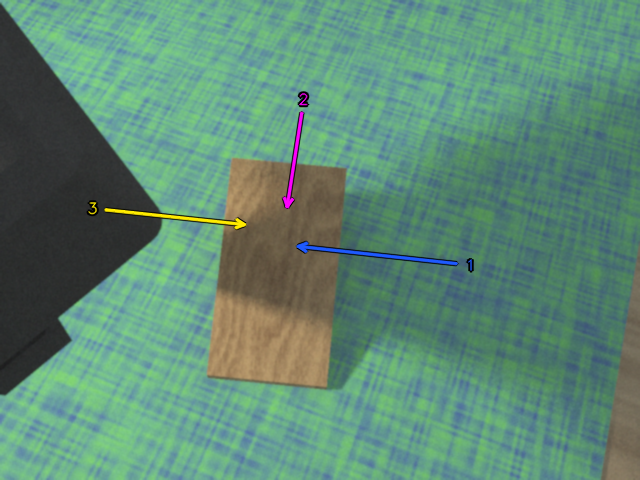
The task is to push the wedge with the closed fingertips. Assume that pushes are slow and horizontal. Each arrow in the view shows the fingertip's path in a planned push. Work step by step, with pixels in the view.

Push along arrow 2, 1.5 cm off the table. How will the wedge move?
Center of mass: (282, 254)
Path: (301, 113) to (287, 206)
The line of the push goes through the center of mass.
That leaves almost no lever to turn it.
Answer: It slides along with almost no turn.
